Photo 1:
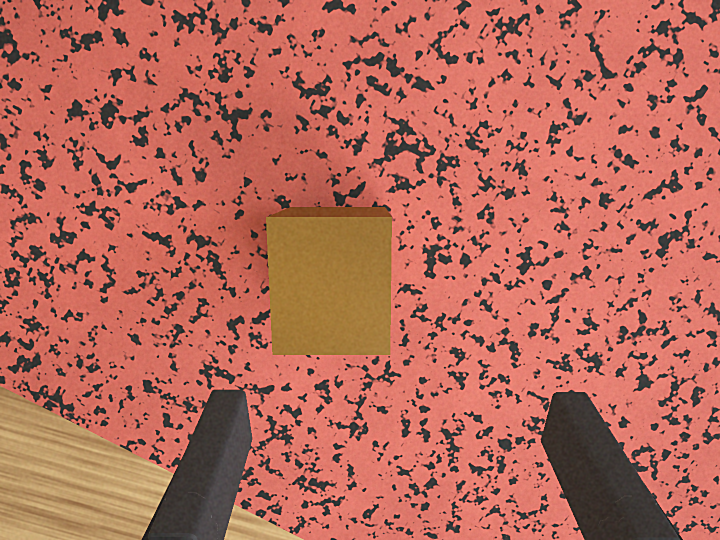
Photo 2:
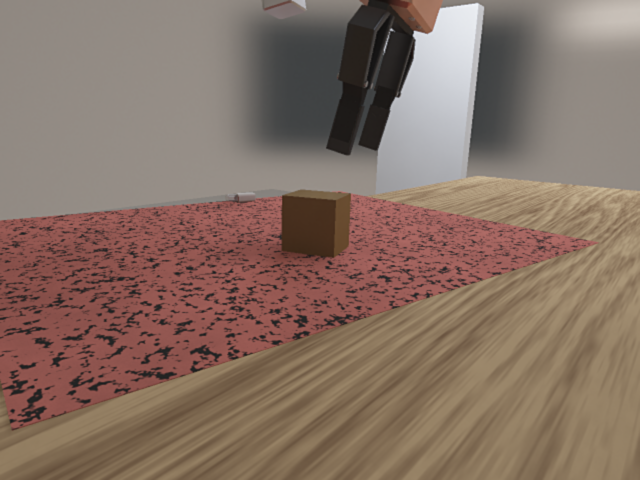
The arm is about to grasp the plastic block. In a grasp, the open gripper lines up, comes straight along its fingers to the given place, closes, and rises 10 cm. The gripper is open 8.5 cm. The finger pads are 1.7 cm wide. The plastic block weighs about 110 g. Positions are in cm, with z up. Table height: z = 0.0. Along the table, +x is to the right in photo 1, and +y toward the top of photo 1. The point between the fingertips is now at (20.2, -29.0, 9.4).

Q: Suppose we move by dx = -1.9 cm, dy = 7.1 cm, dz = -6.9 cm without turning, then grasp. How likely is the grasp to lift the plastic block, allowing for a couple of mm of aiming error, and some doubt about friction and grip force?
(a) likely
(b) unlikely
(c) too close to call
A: b

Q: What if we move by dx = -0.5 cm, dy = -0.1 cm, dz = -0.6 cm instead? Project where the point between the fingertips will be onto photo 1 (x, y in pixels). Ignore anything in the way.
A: (378, 410)

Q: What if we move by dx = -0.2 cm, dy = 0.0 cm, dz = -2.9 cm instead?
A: (385, 372)
